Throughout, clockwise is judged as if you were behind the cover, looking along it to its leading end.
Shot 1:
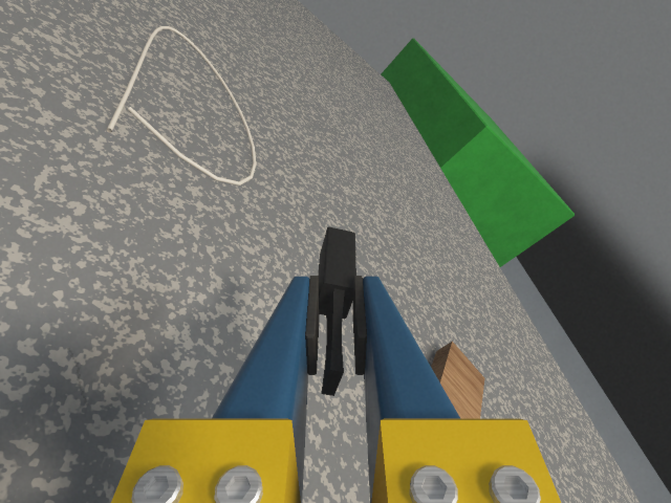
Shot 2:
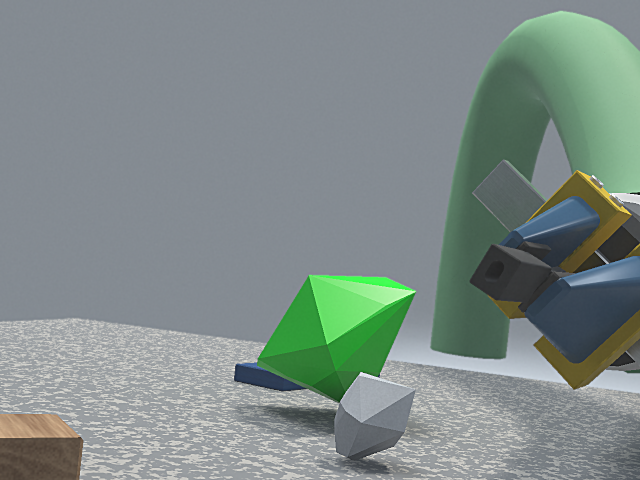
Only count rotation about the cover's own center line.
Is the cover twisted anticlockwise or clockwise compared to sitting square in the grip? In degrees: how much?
clockwise, 13.7°

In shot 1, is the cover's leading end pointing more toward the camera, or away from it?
away
